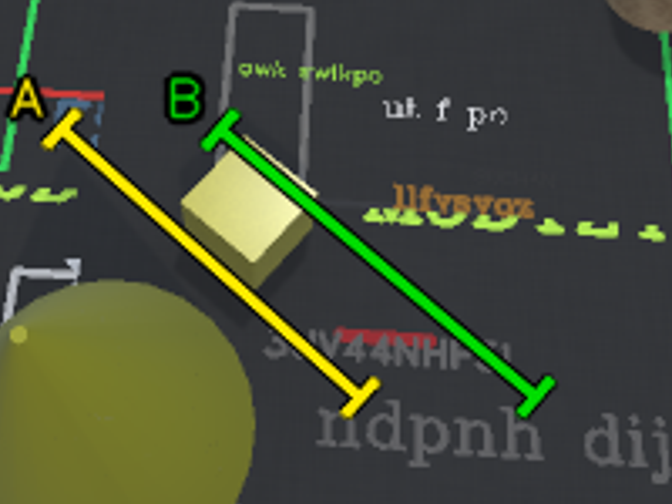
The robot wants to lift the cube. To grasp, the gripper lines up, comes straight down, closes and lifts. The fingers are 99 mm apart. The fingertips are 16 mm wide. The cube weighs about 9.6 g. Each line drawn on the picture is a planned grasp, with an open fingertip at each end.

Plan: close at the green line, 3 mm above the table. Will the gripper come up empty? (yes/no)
yes
